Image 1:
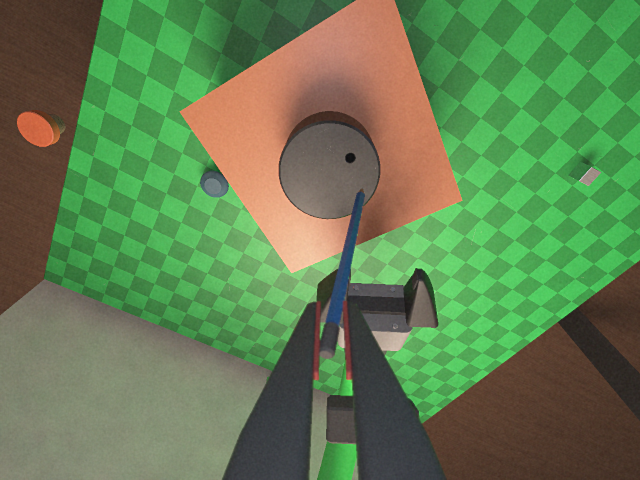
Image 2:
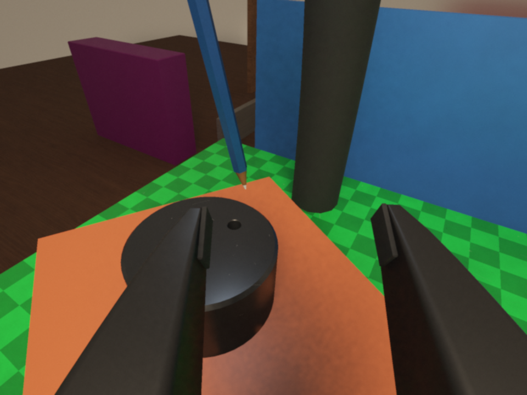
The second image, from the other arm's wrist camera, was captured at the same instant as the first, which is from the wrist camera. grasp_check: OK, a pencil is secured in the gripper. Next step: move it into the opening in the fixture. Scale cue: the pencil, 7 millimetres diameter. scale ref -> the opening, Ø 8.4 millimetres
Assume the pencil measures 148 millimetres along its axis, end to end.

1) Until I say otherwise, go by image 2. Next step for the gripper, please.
Tilt the pencil's rear end 11° to the right and 5° further from the camera, pivoting on its leading end. Shift the pencil 6.6 mm to the left and 12.6 mm further from the camera. Then push it straight in.
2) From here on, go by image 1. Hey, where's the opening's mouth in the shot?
(350, 158)
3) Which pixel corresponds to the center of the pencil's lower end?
(362, 187)
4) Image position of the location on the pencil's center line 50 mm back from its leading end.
(354, 223)
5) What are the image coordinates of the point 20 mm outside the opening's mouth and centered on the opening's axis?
(351, 165)
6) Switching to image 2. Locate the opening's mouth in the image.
(234, 224)
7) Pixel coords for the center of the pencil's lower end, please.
(245, 188)
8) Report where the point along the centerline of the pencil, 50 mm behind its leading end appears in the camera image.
(221, 94)
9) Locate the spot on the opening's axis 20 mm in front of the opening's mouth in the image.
(233, 198)
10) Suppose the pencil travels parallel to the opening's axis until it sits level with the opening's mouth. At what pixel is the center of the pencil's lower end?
(245, 239)
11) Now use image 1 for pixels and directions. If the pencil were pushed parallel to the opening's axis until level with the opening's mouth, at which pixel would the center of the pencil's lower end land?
(358, 172)
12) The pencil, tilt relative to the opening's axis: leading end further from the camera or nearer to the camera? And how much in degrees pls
Nearer, 3°
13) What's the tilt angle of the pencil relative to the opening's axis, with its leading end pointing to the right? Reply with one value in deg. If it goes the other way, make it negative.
11
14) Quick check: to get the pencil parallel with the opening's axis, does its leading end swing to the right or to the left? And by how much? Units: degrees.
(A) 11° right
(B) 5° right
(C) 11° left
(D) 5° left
C
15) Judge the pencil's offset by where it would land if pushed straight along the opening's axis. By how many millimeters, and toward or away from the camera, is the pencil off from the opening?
13.6 mm away from the camera.
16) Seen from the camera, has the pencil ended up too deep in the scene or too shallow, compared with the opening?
Too deep
